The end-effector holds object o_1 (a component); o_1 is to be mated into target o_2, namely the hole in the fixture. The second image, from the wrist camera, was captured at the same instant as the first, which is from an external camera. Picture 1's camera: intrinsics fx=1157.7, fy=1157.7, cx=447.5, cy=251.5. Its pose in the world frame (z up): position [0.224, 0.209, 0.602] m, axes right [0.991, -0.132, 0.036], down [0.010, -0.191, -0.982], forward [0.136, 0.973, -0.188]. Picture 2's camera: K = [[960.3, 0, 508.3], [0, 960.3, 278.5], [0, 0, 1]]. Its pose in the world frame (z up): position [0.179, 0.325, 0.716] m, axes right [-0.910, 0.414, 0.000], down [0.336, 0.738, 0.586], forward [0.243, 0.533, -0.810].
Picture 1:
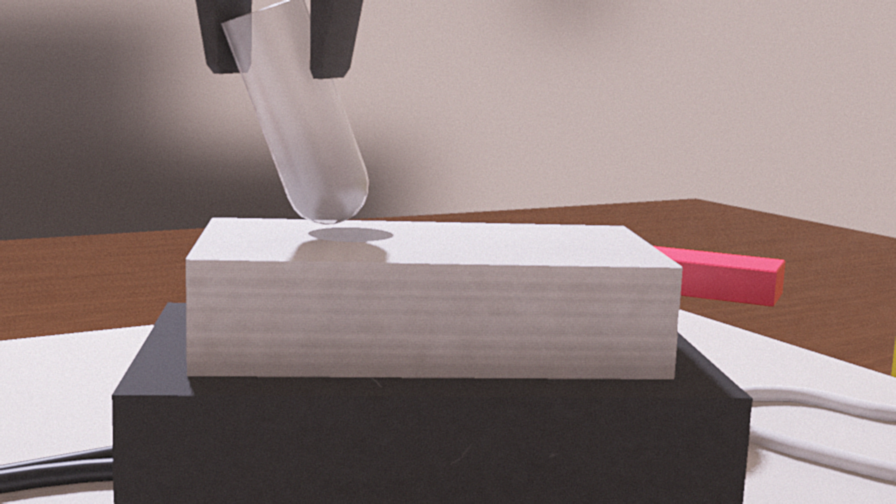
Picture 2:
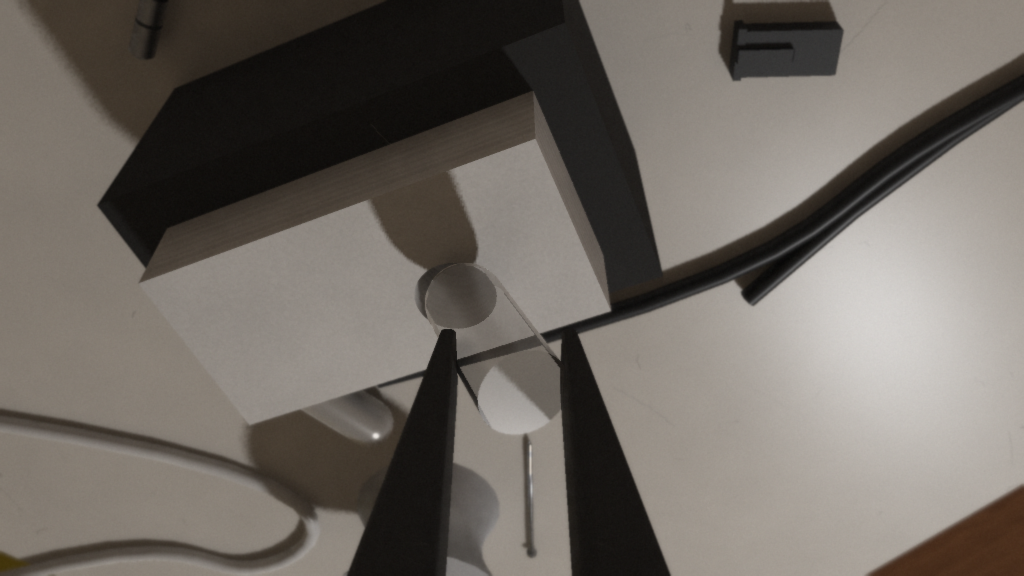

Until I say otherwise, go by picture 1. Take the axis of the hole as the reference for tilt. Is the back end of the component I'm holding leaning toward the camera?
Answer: Yes.
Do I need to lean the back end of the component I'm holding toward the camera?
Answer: No.
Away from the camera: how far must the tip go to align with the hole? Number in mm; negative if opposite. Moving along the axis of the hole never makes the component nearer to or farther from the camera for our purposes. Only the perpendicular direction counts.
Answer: 4.3
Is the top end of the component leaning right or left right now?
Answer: Left
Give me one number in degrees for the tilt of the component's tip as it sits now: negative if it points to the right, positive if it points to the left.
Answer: -21.0°
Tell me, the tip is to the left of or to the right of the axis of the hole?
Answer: left
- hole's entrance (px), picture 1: [351, 234]
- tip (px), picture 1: [341, 221]
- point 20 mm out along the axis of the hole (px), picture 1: [353, 128]
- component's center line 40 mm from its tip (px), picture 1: [263, 12]
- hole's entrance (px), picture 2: [455, 296]
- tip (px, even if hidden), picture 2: [454, 286]
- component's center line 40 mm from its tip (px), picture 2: [522, 391]
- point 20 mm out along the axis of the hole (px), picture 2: [450, 362]
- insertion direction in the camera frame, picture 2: [0.00, -0.59, 0.81]
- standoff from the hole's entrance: 3.2 mm
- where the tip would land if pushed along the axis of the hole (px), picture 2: [455, 277]
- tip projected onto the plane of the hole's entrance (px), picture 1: [340, 237]
